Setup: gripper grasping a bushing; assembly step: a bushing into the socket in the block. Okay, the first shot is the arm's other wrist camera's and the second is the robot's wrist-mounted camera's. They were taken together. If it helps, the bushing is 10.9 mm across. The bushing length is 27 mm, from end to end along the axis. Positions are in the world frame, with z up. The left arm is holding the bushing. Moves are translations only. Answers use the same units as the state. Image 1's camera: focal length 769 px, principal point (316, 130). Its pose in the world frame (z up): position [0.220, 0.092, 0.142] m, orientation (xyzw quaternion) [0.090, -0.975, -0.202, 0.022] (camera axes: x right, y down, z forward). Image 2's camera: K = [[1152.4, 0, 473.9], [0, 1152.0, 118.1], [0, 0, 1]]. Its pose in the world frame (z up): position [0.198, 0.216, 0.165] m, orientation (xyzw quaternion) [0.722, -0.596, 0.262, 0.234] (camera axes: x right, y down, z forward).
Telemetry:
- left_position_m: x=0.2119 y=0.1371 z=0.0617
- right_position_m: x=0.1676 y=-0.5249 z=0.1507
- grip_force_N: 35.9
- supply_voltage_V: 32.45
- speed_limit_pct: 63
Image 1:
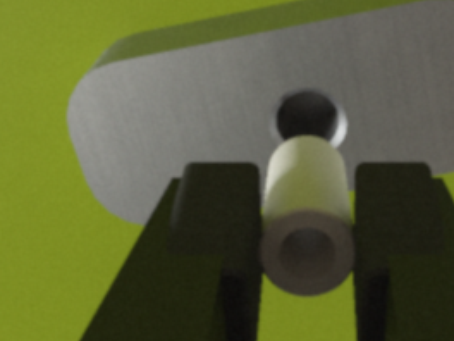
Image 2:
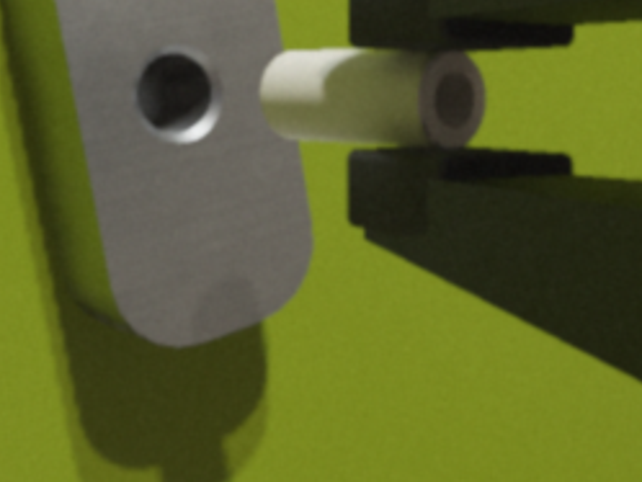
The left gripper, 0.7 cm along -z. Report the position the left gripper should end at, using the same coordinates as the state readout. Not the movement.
x=0.2119 y=0.1371 z=0.0547

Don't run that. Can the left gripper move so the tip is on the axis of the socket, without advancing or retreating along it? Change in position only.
x=-0.0006 y=0.0030 z=0.0000
